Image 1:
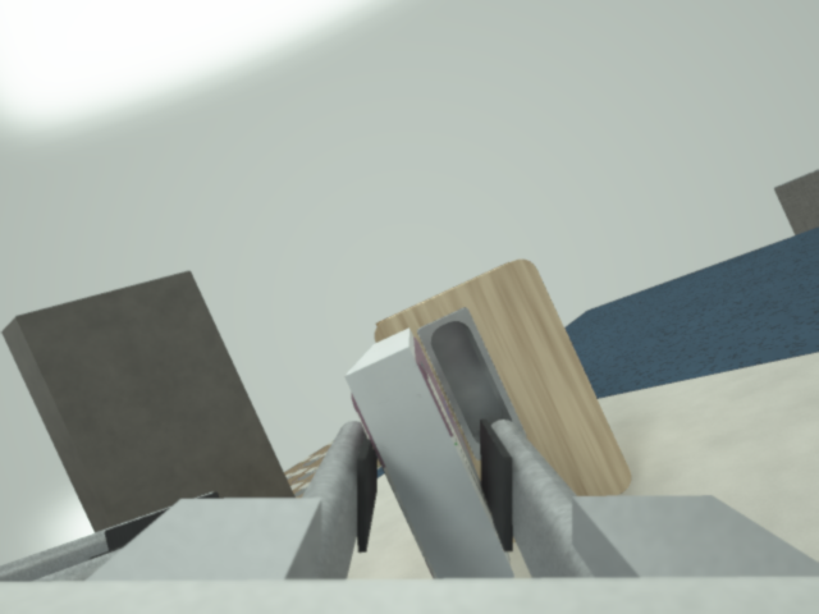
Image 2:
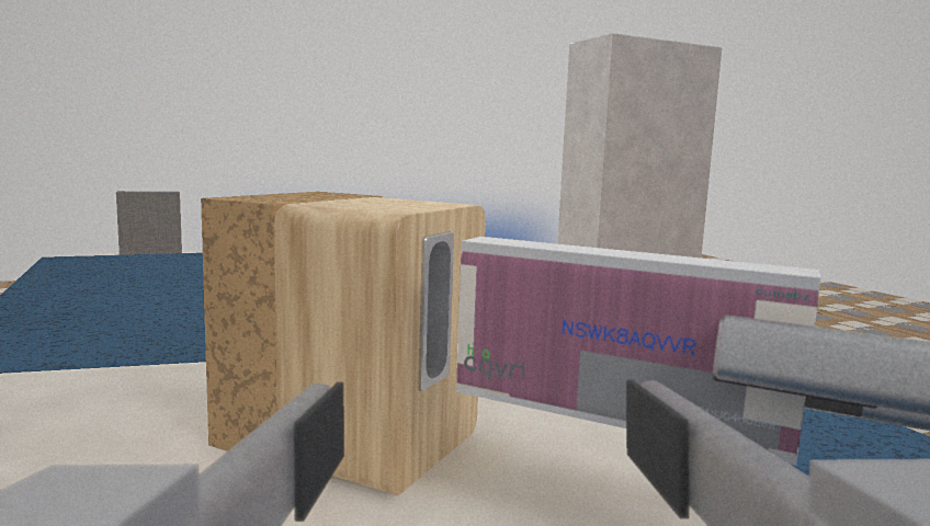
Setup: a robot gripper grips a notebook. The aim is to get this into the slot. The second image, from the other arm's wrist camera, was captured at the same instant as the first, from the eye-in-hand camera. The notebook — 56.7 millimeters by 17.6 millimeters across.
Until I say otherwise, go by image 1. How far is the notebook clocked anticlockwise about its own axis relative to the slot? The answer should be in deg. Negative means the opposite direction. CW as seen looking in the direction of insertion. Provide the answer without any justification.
0
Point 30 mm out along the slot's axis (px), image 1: (479, 394)
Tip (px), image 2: (468, 315)
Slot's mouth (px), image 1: (472, 384)
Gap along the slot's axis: 24.6 mm
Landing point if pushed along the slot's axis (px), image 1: (420, 392)
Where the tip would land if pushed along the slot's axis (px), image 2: (411, 305)

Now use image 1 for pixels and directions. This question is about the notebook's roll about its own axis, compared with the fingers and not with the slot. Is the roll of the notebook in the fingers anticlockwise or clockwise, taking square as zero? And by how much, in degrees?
Anticlockwise, 24°
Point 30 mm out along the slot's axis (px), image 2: (505, 320)
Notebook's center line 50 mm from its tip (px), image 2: (602, 336)
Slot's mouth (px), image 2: (438, 310)
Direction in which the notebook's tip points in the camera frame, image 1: [0.00, 0.00, 1.00]

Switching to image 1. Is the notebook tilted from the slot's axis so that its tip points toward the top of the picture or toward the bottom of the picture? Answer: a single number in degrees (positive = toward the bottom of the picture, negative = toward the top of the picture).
0
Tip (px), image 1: (421, 400)

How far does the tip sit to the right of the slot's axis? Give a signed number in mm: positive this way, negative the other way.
-22.6

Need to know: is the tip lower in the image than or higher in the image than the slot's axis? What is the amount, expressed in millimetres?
Lower, 3.5 mm
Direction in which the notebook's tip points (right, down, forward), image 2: [-0.89, -0.11, 0.43]
